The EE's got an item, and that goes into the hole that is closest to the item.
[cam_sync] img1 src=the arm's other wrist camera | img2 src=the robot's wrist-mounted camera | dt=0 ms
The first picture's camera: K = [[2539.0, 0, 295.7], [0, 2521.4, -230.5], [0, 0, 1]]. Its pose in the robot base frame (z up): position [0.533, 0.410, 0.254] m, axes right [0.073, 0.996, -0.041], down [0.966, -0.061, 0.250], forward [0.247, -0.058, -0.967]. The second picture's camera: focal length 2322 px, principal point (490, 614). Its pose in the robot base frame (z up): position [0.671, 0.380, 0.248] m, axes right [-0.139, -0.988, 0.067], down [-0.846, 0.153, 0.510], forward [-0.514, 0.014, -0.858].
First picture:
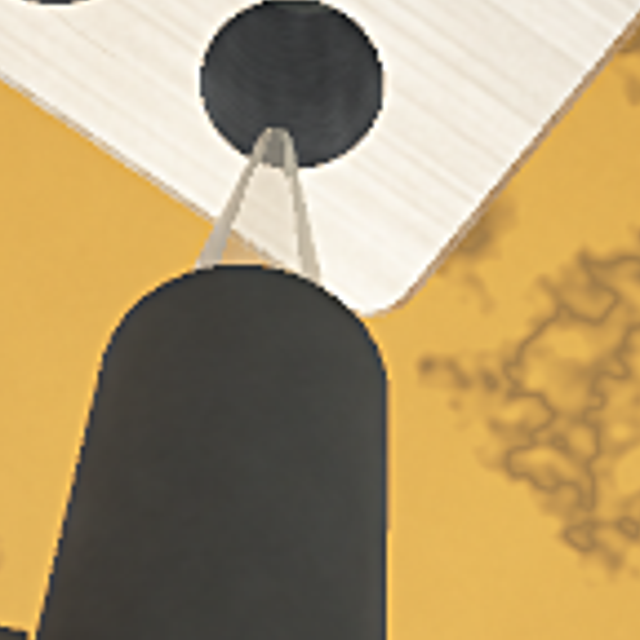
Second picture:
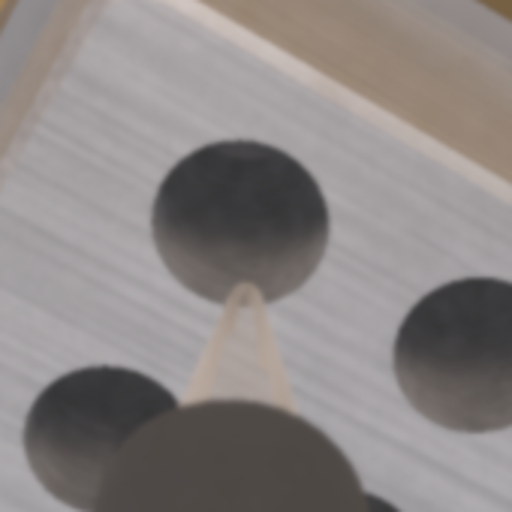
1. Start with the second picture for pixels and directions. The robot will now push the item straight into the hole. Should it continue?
Yes. It's lined up and straight, so guide it straight in.
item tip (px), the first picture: (275, 142)
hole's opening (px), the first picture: (292, 84)
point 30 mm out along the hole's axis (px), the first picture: (272, 253)
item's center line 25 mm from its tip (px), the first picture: (254, 304)
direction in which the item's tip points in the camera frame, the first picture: [0.04, -0.26, 0.96]
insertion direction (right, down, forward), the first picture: [0.04, -0.25, 0.97]
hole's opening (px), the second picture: (240, 224)
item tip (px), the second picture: (245, 297)
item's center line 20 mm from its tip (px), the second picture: (238, 410)
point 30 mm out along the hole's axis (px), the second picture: (229, 384)
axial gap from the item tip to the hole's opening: 13.2 mm
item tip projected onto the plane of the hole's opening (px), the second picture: (249, 232)
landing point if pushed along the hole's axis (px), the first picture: (283, 75)

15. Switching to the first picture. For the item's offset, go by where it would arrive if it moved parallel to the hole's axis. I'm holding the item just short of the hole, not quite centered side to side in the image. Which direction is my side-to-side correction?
Rightward.

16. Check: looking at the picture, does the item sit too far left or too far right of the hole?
Too far left

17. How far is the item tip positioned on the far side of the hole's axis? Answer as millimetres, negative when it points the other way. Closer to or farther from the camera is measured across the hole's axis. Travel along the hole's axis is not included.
-0.7

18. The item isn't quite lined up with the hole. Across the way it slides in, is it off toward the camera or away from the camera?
toward
